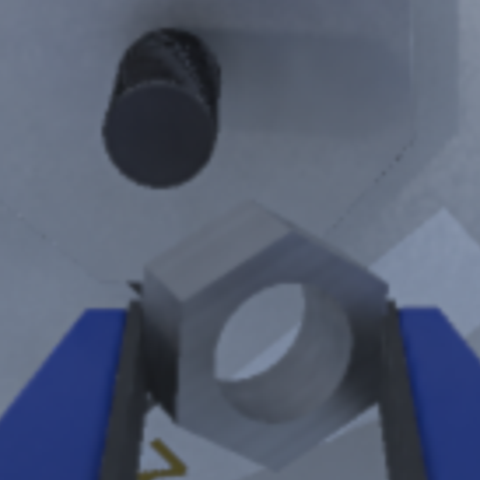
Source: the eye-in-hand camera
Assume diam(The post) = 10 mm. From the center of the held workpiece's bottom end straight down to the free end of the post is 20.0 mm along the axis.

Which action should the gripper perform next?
Swing the held workpiece's back end 22° left and 5° away from the camera, pivoting on its leading end. Shift the held workpiece 7.7 mm left and 6.8 mm towards the camera. Then push it straight on.

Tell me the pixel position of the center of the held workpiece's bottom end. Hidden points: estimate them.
[239, 314]

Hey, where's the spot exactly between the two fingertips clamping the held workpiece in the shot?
[262, 349]

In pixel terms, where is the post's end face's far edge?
[155, 189]

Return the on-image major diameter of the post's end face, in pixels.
113

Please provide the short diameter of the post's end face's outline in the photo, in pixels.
106

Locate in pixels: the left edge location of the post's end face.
[103, 131]

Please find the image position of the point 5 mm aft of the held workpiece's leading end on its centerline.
[265, 336]

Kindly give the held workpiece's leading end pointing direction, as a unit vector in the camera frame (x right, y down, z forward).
[-0.39, -0.24, 0.89]

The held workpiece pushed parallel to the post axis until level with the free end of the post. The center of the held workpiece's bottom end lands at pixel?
[242, 219]
